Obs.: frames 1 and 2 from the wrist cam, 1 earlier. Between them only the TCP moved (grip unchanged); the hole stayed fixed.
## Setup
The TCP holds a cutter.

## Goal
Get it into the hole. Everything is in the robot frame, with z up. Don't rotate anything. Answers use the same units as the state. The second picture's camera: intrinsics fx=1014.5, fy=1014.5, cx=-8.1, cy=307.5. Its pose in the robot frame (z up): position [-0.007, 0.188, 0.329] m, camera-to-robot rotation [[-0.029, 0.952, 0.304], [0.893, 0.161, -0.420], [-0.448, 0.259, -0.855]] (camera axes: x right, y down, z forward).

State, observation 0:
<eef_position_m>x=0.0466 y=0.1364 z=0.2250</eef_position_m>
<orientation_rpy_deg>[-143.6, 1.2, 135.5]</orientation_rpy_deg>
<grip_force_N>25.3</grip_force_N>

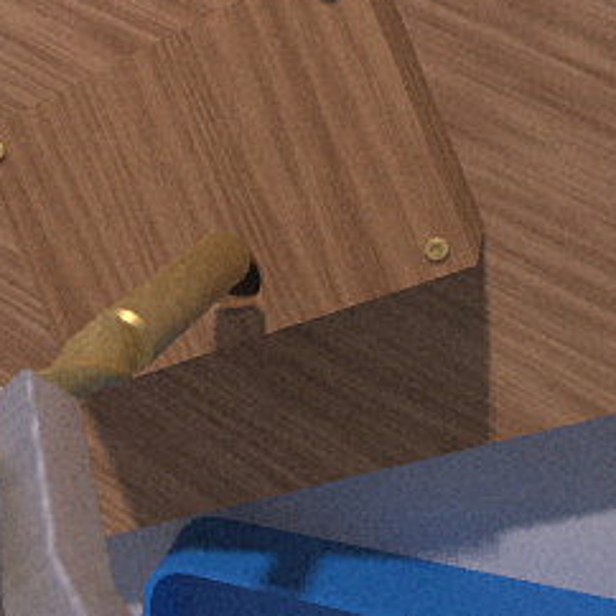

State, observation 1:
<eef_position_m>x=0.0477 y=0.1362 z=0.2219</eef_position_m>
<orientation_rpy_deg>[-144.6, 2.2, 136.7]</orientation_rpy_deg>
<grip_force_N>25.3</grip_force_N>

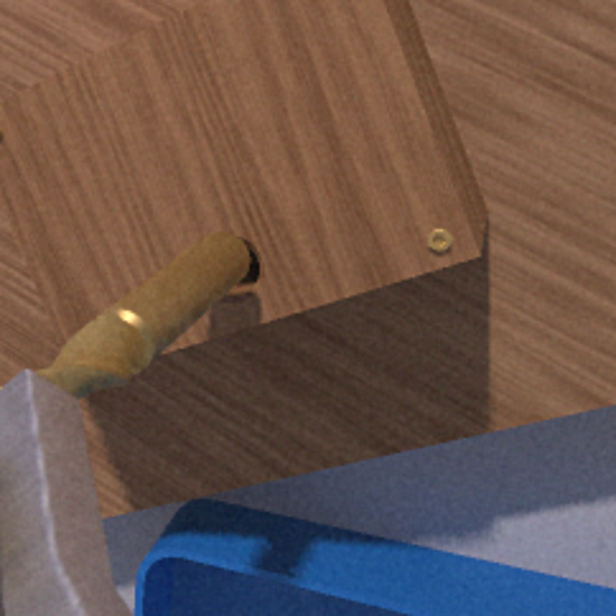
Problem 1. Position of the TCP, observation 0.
x=0.0466 y=0.1364 z=0.2250

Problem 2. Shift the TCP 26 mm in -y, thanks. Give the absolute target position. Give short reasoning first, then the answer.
Now at x=0.0477 y=0.1362 z=0.2219
Move by x=0.0000 y=-0.0260 z=0.0000
x: 0.0477 + 0.0000 = 0.0477
y: 0.1362 - 0.0260 = 0.1102
z: 0.2219 + 0.0000 = 0.2219
Answer: x=0.0477 y=0.1102 z=0.2219
